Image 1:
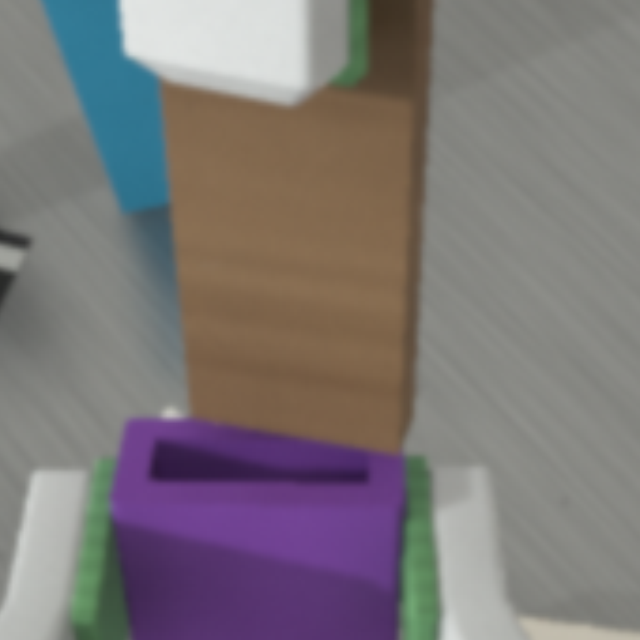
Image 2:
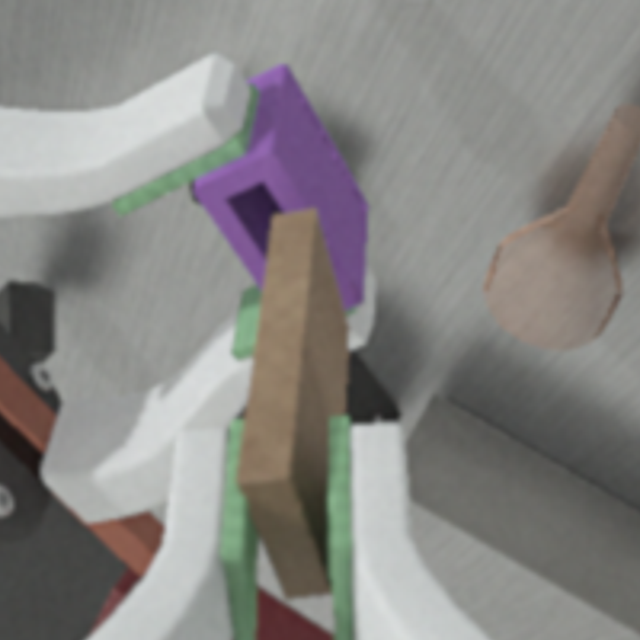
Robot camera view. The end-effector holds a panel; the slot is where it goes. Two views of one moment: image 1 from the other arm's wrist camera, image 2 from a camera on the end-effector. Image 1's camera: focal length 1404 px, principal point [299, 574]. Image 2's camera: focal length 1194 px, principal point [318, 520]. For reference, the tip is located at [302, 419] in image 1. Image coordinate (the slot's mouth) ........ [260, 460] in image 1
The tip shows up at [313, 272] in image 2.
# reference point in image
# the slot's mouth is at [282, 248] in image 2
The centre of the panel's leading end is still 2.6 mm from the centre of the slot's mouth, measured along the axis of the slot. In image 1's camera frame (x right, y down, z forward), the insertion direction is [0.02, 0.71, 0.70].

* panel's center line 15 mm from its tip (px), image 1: [298, 273]
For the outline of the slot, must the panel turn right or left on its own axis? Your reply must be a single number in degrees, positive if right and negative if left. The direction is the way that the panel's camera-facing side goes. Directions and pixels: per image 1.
14.7
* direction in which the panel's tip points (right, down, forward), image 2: [0.06, -0.74, 0.67]
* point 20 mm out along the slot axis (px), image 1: [250, 266]
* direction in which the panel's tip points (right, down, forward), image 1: [0.02, 0.71, 0.70]
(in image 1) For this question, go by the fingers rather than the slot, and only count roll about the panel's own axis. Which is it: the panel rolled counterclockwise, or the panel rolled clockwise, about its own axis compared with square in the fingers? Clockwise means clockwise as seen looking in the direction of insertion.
counterclockwise
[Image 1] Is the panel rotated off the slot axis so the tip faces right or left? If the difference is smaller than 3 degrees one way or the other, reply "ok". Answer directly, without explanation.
ok
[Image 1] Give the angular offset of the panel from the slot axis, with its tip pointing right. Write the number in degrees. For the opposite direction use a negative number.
0.0
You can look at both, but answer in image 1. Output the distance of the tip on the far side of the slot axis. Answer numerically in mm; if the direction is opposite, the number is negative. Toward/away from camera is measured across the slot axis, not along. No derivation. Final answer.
2.5
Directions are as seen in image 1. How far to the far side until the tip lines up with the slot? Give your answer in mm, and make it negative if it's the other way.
-2.5
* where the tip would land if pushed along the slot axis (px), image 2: [314, 261]
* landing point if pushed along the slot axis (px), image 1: [302, 441]
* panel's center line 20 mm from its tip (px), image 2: [303, 373]
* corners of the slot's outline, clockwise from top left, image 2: [224, 198], [263, 180], [336, 294], [298, 309]
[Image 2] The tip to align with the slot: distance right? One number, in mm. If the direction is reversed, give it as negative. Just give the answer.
-4.4
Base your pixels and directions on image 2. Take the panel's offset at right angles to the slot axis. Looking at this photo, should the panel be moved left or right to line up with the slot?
It should be moved left.
